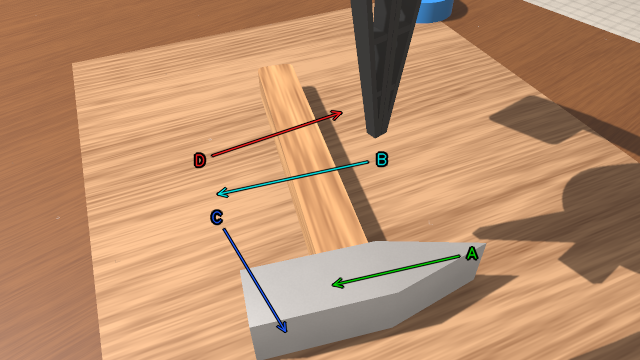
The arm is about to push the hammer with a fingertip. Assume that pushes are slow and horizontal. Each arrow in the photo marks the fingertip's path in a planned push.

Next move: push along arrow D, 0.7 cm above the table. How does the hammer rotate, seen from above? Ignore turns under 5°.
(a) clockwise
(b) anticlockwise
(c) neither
a
